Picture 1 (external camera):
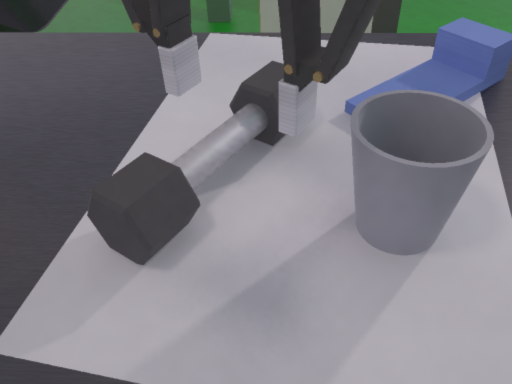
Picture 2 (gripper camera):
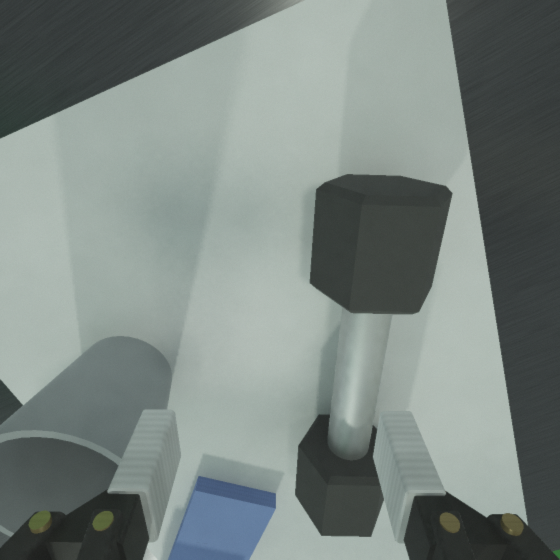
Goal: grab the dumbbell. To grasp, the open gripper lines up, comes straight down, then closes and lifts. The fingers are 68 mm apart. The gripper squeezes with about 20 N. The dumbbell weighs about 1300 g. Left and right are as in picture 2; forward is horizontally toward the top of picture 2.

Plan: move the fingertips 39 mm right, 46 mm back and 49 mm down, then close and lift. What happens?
The fingers miss it, and close on air.

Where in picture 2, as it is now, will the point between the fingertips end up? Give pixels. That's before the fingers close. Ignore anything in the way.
[354, 424]

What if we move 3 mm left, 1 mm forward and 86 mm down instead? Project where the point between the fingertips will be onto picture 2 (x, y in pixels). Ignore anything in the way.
[272, 308]

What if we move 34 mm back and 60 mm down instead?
[278, 390]
